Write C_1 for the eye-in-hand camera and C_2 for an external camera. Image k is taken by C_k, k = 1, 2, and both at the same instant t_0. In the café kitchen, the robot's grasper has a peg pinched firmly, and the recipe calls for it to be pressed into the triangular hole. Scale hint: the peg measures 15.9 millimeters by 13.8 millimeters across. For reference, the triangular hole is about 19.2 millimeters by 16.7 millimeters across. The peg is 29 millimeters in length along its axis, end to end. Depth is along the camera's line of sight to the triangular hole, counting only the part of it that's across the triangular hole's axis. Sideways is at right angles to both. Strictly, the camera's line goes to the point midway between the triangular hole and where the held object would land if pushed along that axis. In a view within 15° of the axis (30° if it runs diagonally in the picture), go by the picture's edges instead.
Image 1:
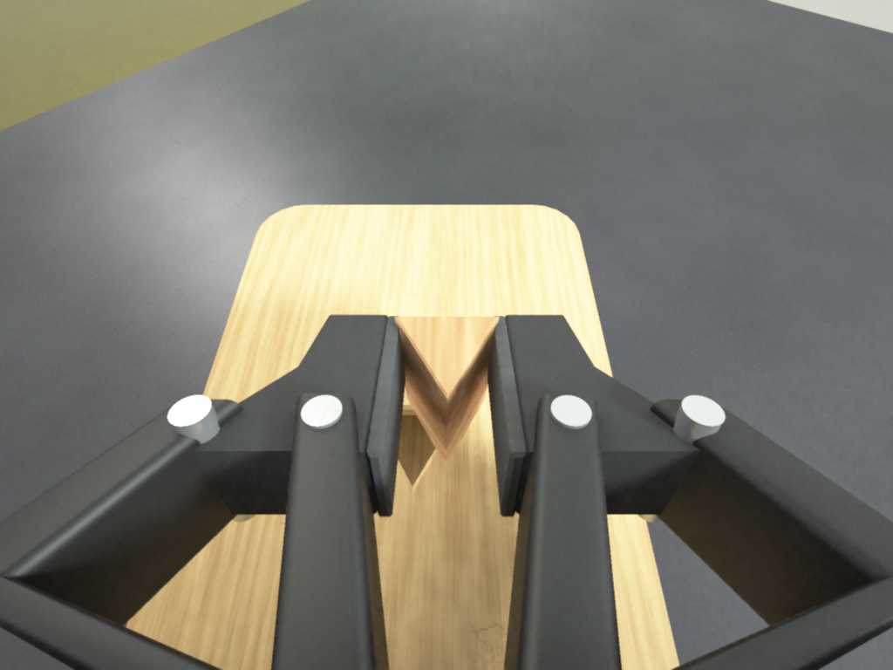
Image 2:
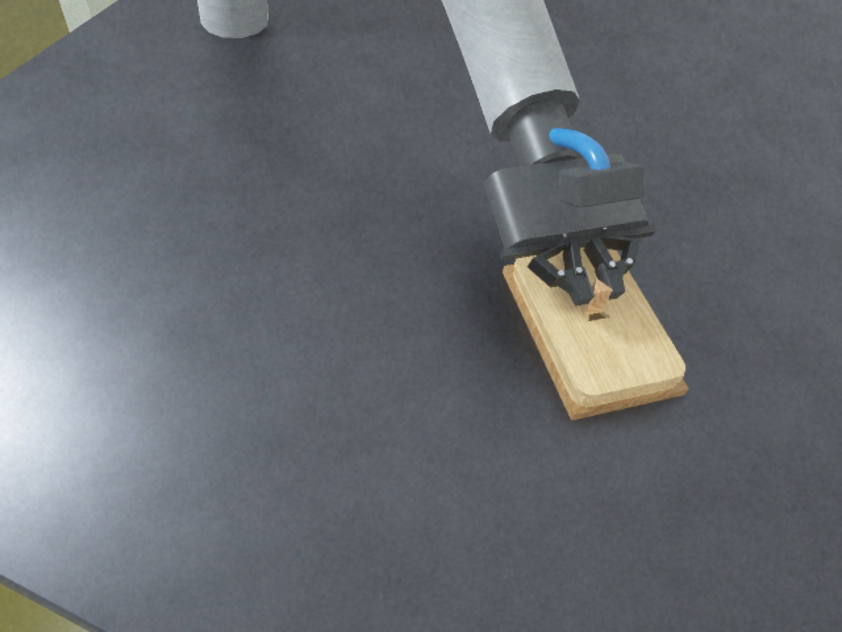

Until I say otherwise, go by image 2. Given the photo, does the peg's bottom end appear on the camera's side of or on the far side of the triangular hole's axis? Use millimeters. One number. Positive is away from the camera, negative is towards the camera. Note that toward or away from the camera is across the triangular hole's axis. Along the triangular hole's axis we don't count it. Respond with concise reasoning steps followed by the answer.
Image 2: lower end at (591, 309), triangular hole at (596, 313)
Image 1: lower end at (445, 420), triangular hole at (414, 432)
Let g be the gap along the axis, d the offset away from image 2's camera, and s the offset to the right in image 2
s ≈ -5.1 mm
In image 2 it looks 1.3 mm out along the axis: 0.67 g + 0.74 d = 1.3
In image 1 it looks 1.2 mm out along the axis: 0.36 g - 0.56 d + 0.74 s = 1.2
Solving: g = 6.9 mm, d = -4.5 mm
Final answer: -4.5
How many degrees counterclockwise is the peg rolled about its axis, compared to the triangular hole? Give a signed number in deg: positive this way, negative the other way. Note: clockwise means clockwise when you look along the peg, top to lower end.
0
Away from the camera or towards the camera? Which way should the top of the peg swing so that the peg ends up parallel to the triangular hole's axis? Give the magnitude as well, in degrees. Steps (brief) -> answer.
Lower end at (591, 309)
20 mm back along its center line: (598, 293)
If it were straight, that would be at (597, 293)
The difference has a component of 0.3 px towards the camera
At about 0.94 px/mm, that's 0.3 / 0.94 = 0.3 mm
Its top leans asin(0.3 / 20) = 1° that way, so its lower end points away from the camera
Final answer: Away, 1°
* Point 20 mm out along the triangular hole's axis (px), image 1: (407, 390)
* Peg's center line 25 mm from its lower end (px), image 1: (446, 353)
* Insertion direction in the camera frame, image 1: [0.00, 0.55, 0.84]
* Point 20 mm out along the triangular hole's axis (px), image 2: (603, 297)
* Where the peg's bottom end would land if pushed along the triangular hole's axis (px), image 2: (588, 314)
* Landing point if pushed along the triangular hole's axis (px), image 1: (446, 432)
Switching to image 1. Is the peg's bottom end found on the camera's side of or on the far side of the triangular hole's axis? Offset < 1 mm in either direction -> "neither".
neither
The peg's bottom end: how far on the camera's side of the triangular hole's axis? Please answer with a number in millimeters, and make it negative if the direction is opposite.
0.8
